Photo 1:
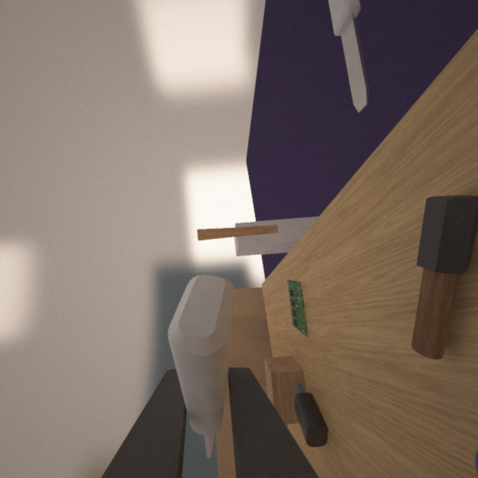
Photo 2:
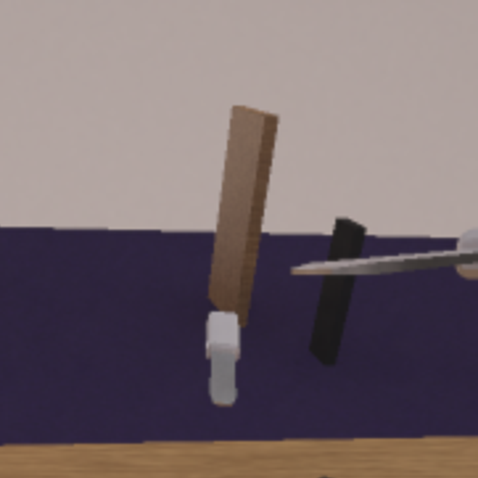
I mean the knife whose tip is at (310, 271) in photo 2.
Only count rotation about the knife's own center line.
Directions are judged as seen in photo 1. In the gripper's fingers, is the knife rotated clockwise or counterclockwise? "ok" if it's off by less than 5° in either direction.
Clockwise
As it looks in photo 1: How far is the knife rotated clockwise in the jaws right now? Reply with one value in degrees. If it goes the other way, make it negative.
14
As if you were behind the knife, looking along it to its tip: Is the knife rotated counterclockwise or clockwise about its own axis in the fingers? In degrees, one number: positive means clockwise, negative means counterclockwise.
14
